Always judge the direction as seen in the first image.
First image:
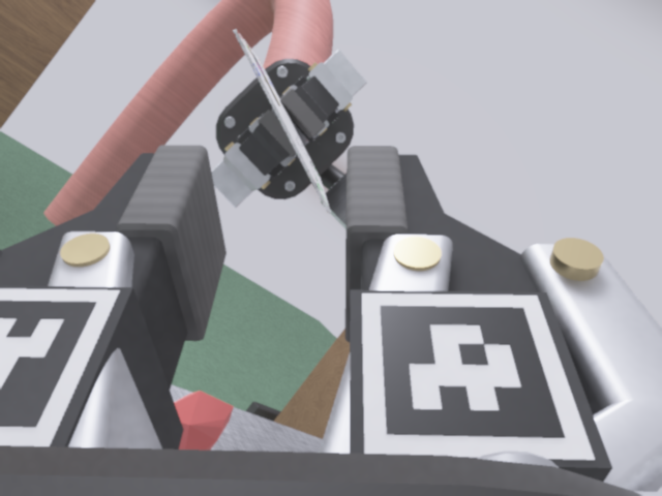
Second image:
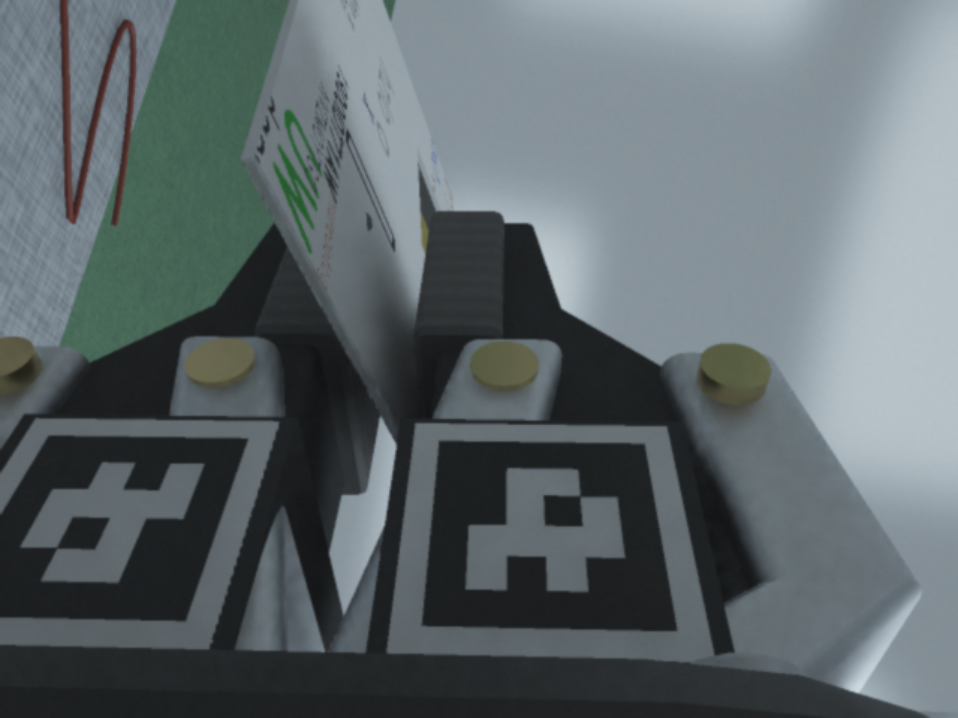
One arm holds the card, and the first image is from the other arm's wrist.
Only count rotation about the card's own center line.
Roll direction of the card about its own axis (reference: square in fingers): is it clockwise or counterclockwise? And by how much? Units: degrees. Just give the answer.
clockwise, 15 degrees
